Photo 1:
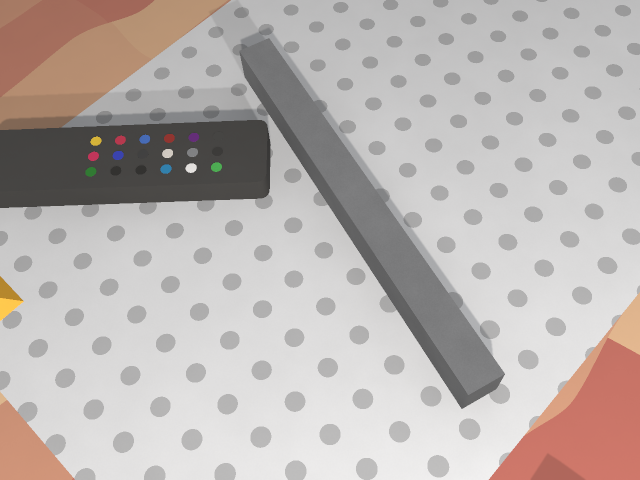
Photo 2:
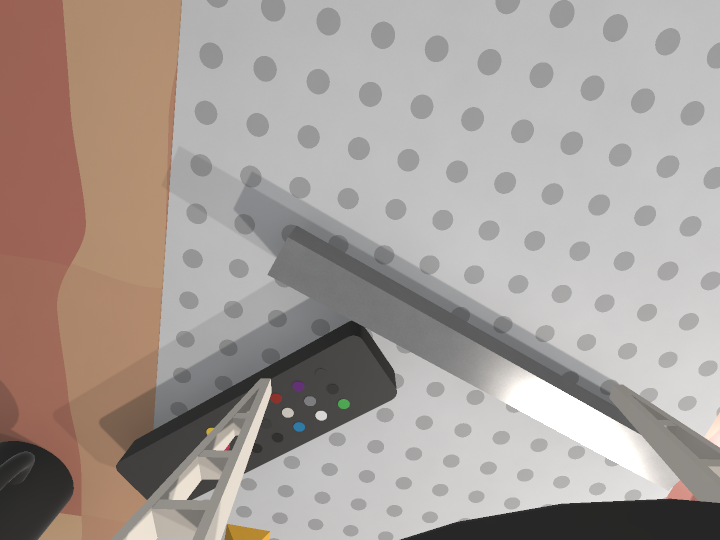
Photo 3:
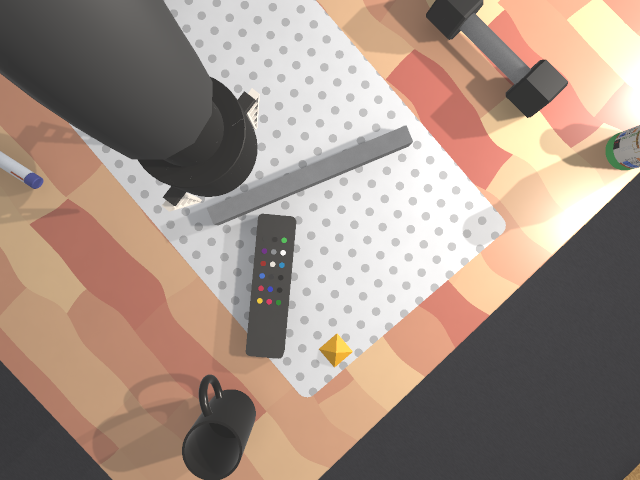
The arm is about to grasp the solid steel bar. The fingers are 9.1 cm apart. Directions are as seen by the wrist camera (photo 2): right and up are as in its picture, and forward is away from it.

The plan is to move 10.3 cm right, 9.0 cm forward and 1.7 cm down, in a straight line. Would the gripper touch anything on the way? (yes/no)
no
